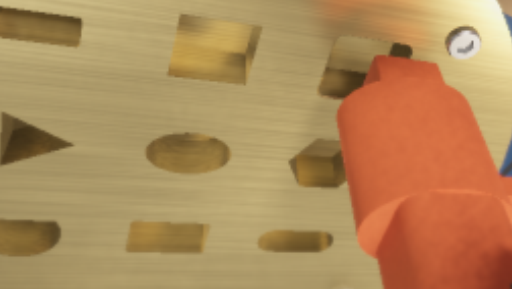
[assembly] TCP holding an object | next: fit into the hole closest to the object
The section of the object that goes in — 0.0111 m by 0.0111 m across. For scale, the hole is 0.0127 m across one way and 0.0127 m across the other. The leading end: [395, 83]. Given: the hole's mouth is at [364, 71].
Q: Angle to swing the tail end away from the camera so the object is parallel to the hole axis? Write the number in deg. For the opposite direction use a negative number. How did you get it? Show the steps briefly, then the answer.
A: Leading end at [395, 83]
30 mm back along its center line: [442, 240]
If it were straight, that would be at [442, 240]
The difference has a component of 0.5 px toward the camera
At about 4.54 px/mm, that's 0.5 / 4.54 = 0.1 mm
Its tail end leans asin(0.1 / 30) = 0° that way
Answer: 0

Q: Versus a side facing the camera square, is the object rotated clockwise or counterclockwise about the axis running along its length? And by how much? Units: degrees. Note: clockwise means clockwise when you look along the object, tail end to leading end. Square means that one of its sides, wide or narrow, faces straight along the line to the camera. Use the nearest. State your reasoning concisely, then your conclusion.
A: Across its leading end, its midline runs from [365, 79] to [425, 87]
Square to the camera, that would run from [364, 92] to [426, 73]
So it's rolled about 32° clockwise
Answer: clockwise, 32 degrees

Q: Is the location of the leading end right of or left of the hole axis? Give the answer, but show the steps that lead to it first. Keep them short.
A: Leading end at [395, 83], hole at [364, 71]
Gap along the axis ≈ 1.9 mm
Pushed straight in, it lands at [393, 75]
Its miss has a component of 26.6 px right
Scale that way ≈ 6.1 px/mm
Offset = 26.6 / 6.1 = 4.4 mm
Answer: right

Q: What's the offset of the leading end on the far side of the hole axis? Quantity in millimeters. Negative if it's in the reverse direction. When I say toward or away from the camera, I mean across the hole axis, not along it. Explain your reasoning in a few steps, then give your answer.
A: Leading end at [395, 83], hole at [364, 71]
Gap along the axis ≈ 1.9 mm
Pushed straight in, it lands at [393, 75]
Its miss has a component of 11.8 px away from the camera
Scale that way ≈ 4.52 px/mm
Offset = 11.8 / 4.52 = 2.6 mm
Answer: 2.6

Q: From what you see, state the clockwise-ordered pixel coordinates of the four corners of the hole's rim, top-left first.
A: [338, 35], [413, 46], [388, 104], [316, 95]

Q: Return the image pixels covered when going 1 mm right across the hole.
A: 6.2
